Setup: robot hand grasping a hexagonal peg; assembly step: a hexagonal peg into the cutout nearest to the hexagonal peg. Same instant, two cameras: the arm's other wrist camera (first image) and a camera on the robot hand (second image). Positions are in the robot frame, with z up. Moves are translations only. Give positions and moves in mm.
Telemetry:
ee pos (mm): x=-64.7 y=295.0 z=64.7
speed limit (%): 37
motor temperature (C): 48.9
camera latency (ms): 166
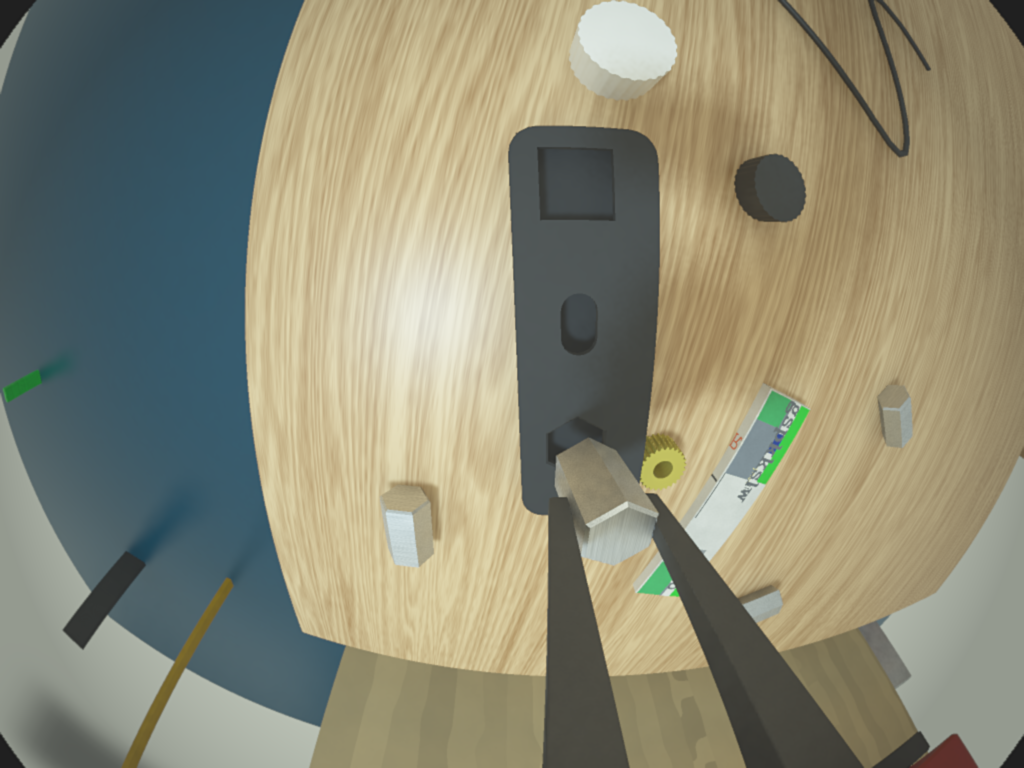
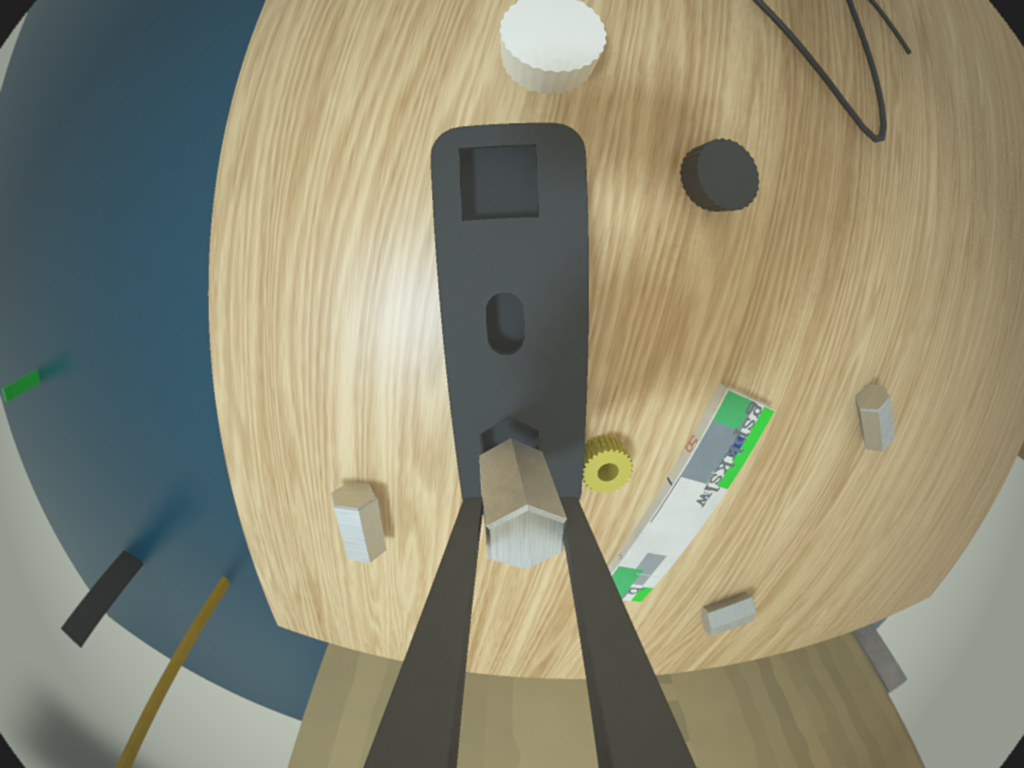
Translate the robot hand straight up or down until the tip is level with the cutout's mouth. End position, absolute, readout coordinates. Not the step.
x=-64.7 y=295.0 z=41.8
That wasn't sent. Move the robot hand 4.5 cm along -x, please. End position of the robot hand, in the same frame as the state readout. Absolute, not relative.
x=-109.7 y=295.0 z=64.7
